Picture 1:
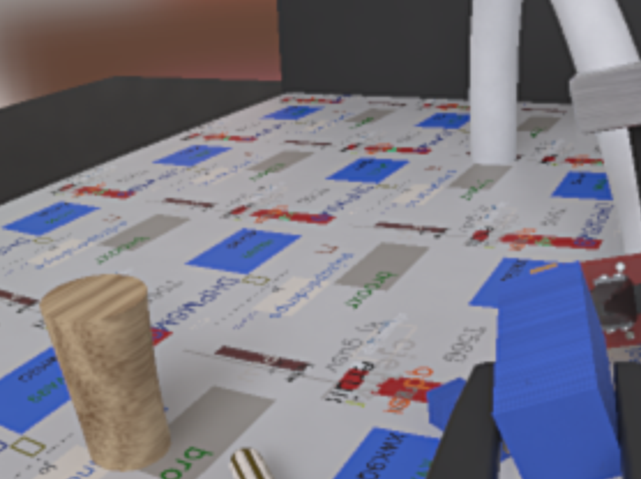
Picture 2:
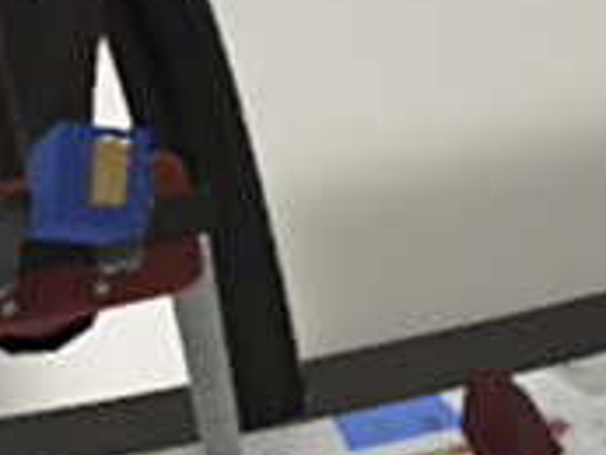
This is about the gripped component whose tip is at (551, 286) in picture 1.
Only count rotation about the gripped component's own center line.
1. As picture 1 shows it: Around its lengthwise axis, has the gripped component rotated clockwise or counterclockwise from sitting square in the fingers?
Counterclockwise
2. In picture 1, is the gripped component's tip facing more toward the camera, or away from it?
Away
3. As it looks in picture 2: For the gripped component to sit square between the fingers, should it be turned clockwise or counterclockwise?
Counterclockwise
